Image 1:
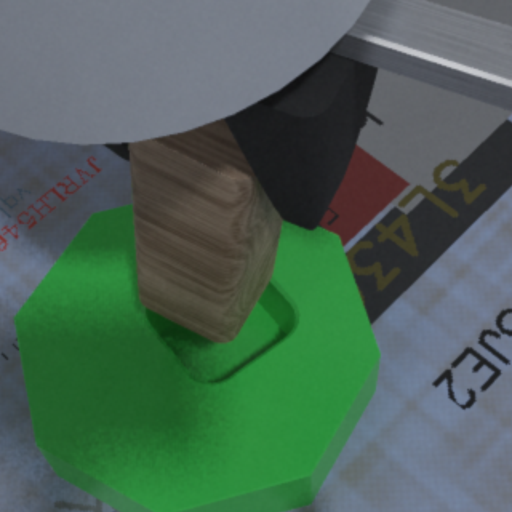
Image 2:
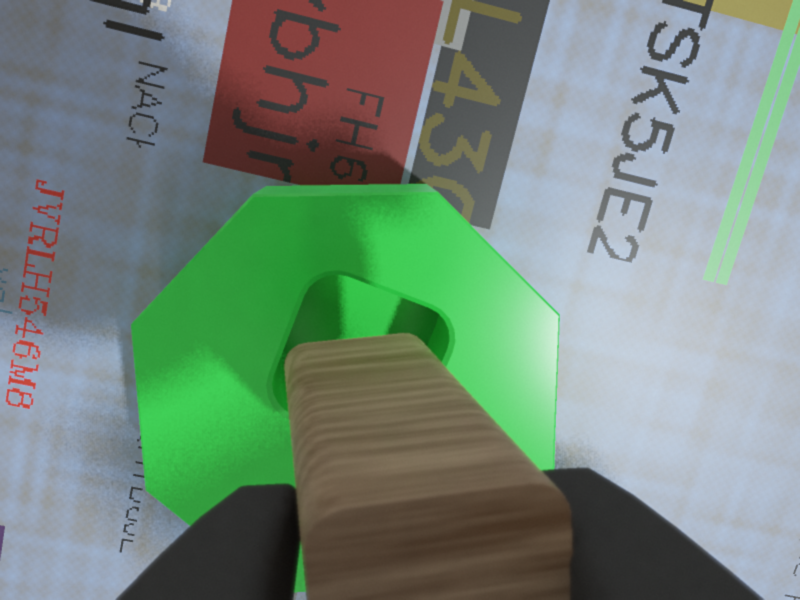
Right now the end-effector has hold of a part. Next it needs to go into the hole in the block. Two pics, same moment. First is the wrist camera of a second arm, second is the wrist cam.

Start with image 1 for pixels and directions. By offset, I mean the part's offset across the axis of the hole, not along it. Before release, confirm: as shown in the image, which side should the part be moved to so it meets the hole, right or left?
Right
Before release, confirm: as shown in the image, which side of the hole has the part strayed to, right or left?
Left
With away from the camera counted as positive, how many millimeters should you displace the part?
2 mm
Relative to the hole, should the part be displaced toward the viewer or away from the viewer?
Away from the viewer
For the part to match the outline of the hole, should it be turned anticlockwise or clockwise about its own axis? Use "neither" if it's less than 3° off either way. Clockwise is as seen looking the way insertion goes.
clockwise
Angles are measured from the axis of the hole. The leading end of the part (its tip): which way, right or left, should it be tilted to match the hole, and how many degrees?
Right, 7°
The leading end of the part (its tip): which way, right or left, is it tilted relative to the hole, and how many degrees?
Left, 7°
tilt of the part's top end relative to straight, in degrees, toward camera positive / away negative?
+2°
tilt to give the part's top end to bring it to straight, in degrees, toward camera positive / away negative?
-2°
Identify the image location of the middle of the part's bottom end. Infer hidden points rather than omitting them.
[206, 282]
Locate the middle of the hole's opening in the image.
[219, 311]
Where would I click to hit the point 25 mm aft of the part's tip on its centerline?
[210, 226]
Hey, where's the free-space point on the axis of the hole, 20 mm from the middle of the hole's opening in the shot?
[212, 271]
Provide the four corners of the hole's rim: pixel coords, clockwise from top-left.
[134, 303], [232, 237], [306, 320], [206, 391]
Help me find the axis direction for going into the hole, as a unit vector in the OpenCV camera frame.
[0.03, 0.44, 0.90]
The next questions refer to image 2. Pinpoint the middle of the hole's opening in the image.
[360, 363]
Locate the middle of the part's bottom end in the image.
[359, 406]
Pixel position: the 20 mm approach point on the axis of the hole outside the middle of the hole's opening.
[361, 397]
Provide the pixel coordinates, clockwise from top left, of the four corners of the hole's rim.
[315, 265], [460, 320], [403, 455], [262, 405]
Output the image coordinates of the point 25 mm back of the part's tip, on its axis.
[380, 458]
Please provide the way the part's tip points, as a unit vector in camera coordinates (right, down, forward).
[-0.18, -0.17, 0.97]
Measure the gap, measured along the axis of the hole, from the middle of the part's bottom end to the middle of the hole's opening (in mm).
18
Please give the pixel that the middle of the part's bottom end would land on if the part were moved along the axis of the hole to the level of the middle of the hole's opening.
[359, 374]
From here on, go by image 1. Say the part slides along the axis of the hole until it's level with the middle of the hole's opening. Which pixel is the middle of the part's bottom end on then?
[213, 318]
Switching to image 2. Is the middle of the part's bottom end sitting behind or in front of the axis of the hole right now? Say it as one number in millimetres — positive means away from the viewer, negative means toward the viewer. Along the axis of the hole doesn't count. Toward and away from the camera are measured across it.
2
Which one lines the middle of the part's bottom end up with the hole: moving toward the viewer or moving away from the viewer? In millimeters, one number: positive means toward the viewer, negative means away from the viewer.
2
